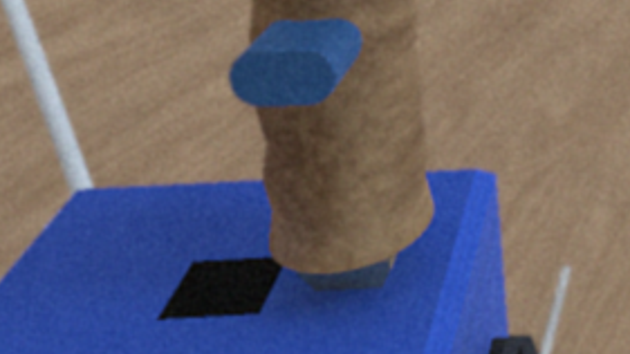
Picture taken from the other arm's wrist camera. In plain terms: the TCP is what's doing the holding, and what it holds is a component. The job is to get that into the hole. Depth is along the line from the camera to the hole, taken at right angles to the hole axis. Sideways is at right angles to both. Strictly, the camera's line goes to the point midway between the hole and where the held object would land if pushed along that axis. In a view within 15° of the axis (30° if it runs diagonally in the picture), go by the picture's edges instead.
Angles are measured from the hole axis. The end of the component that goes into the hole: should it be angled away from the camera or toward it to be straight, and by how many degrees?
Away from the camera, 4.2°
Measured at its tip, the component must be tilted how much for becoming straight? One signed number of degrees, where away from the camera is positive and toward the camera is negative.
+4.2°
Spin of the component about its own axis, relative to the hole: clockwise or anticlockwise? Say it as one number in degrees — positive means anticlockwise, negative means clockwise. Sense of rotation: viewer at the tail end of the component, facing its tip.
-0.9
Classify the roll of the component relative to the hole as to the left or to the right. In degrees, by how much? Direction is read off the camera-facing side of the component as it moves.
left, 0.9 degrees
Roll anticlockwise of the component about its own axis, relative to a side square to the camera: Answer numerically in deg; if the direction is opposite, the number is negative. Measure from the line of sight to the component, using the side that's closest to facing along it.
-16.7
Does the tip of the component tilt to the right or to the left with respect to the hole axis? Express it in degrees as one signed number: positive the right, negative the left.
-1.5
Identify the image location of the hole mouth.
[224, 286]
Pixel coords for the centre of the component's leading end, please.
[357, 272]
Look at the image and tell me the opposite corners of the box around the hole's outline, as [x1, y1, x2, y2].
[155, 255, 288, 320]
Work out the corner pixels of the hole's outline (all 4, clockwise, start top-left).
[192, 260], [288, 255], [259, 314], [155, 320]
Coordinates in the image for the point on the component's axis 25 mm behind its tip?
[337, 32]
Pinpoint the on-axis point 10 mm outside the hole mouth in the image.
[212, 195]
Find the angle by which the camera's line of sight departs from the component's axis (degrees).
62.1 degrees
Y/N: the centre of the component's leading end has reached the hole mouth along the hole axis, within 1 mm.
yes
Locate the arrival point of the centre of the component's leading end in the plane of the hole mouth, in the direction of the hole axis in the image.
[357, 275]
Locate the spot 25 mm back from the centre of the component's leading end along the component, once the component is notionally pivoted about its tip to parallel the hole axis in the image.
[332, 40]
